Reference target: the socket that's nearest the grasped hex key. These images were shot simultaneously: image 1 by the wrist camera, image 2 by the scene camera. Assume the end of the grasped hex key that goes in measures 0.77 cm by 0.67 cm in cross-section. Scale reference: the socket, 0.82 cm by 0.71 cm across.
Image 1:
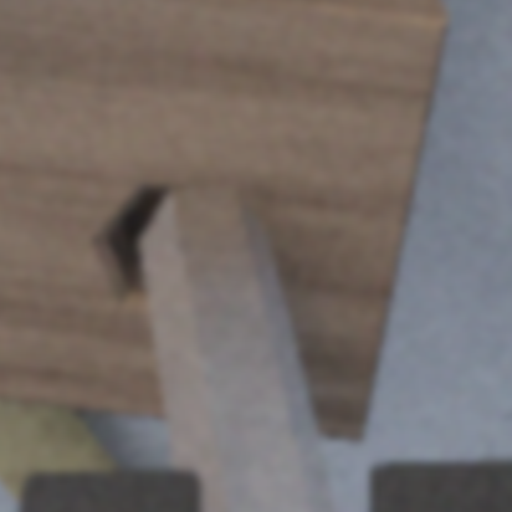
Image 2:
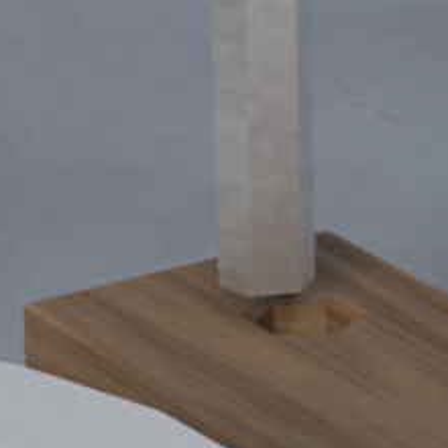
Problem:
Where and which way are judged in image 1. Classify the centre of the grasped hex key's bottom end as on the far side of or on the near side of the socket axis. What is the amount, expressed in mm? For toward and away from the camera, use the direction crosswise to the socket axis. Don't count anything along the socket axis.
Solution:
2.0 mm to the near side
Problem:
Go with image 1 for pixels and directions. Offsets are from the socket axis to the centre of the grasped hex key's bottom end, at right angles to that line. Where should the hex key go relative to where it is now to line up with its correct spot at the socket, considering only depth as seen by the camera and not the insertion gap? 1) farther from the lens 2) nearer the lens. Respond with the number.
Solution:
1
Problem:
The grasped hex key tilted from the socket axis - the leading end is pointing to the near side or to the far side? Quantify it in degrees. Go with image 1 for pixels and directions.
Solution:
1.4 degrees to the near side
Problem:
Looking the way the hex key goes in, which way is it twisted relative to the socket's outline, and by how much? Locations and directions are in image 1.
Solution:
Counterclockwise, 10.1°
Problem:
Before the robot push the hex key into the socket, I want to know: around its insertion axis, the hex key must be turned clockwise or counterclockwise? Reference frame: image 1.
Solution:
Clockwise
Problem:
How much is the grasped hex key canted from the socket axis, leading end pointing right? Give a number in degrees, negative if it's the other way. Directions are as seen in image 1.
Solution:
-2.5
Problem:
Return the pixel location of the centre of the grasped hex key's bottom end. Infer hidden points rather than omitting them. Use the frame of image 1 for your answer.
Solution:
(203, 235)
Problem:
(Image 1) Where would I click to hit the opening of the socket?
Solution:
(171, 251)
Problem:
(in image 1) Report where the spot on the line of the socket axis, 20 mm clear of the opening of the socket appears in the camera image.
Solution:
(183, 409)
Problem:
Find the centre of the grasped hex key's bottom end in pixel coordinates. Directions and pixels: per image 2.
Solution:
(267, 286)
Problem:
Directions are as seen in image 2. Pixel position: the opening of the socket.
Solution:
(302, 313)
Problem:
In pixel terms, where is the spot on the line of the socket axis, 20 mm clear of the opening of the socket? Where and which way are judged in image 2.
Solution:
(302, 70)
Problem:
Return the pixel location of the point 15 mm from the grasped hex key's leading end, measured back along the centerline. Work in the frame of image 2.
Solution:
(263, 101)
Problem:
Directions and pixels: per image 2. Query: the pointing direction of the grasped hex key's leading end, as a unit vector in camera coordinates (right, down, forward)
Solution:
[0.03, 0.94, 0.35]
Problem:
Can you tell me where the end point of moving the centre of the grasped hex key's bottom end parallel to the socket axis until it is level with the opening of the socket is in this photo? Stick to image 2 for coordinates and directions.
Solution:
(267, 313)
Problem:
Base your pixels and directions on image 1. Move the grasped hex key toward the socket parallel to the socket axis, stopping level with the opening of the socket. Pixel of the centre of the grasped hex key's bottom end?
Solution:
(201, 219)
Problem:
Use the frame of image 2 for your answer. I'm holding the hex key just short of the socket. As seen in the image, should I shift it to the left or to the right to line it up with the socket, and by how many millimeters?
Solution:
To the right, 2.8 mm
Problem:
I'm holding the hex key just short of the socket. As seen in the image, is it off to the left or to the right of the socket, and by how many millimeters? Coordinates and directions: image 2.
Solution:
To the left, 2.8 mm
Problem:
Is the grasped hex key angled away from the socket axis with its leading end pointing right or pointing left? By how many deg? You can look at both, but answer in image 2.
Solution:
0.8 degrees right
